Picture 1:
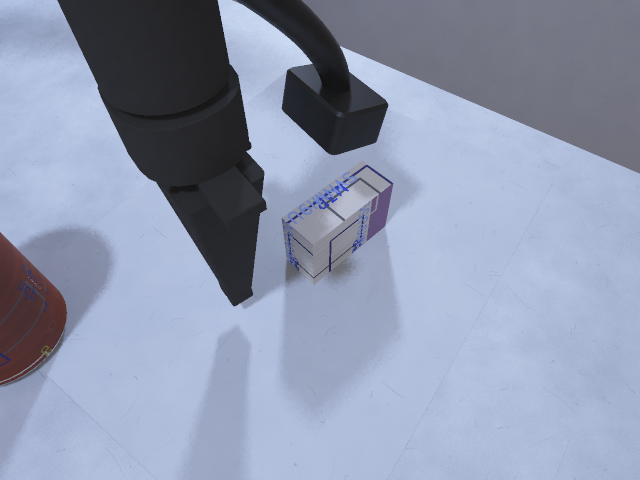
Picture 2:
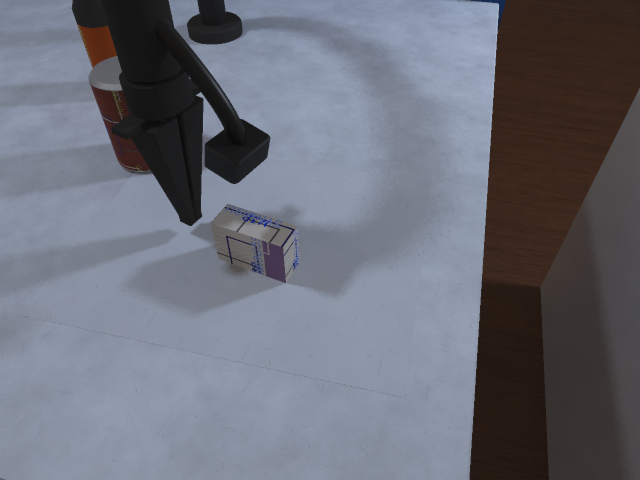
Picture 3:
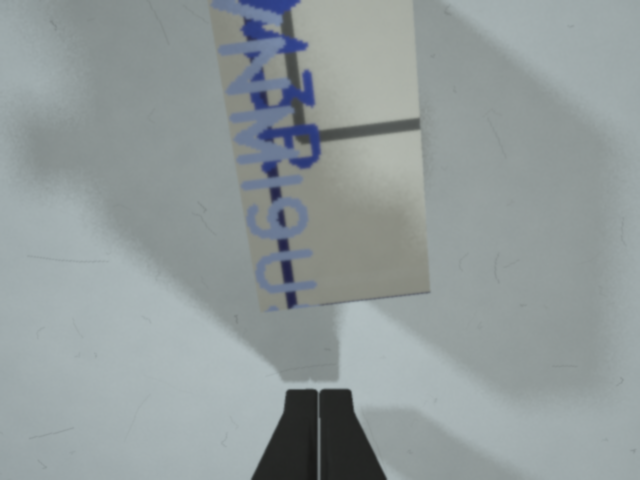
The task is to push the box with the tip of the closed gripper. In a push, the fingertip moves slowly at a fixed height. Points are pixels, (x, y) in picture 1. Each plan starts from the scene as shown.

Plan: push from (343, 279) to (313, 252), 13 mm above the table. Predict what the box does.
It slides, and turns clockwise by about 35° (seen from above).

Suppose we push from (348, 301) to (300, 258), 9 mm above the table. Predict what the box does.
It slides, and turns clockwise by about 40° (seen from above).

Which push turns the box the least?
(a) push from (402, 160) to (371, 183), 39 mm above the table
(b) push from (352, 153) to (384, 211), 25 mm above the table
(a)

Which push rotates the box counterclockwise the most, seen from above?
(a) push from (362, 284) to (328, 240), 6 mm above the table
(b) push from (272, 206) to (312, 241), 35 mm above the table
(b)
